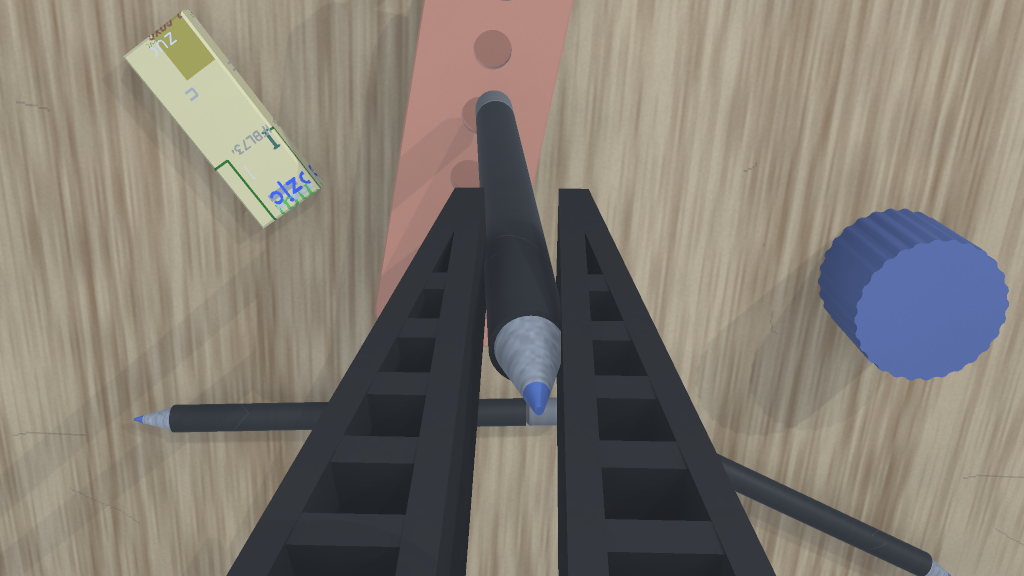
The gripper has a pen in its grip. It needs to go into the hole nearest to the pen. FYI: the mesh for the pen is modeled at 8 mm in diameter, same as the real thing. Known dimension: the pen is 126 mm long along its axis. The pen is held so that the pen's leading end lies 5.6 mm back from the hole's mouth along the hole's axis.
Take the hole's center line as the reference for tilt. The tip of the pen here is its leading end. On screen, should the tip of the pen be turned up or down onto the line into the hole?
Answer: down
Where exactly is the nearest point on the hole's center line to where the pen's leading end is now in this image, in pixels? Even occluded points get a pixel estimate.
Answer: [479, 120]
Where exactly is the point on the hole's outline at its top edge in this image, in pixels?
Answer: [480, 96]
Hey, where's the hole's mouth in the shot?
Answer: [480, 115]
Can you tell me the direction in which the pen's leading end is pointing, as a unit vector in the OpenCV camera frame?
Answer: [-0.05, -0.39, 0.92]
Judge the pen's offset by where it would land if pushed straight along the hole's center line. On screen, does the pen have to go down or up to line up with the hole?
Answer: Down
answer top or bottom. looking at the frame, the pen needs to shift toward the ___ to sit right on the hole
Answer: bottom
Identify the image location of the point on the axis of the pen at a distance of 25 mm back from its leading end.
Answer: [497, 134]
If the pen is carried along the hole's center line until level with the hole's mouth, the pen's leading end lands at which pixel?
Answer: [494, 103]
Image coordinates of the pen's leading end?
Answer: [493, 108]
